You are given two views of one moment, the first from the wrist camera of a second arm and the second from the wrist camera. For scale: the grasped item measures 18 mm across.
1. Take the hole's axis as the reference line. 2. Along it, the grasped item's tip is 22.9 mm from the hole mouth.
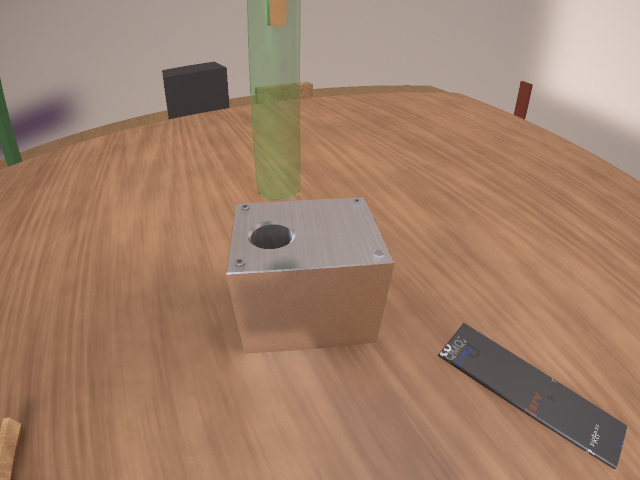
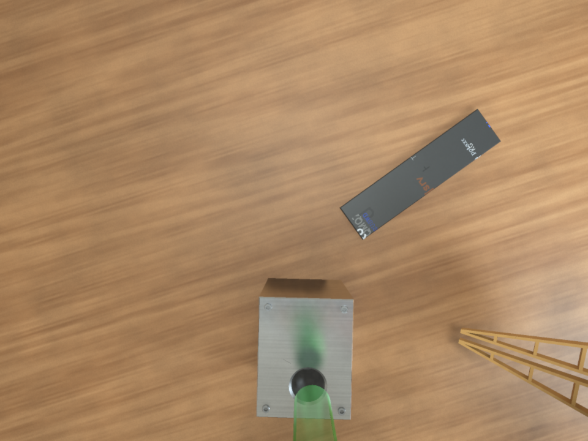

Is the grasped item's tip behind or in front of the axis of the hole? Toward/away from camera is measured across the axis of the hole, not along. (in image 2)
in front
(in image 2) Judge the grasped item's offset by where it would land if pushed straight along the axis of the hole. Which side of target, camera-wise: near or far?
Near.
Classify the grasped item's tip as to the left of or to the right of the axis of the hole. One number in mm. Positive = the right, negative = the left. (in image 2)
2
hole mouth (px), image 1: (271, 234)
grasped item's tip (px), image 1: (278, 190)
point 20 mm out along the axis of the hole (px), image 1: (268, 195)
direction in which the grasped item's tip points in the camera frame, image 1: [-0.02, 0.80, 0.60]
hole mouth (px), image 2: (308, 386)
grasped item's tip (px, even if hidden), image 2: (312, 402)
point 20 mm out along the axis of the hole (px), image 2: (309, 407)
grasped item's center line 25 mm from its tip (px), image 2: (314, 436)
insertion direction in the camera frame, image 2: [0.01, -0.01, 1.00]
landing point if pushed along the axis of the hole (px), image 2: (310, 378)
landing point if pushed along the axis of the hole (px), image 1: (281, 235)
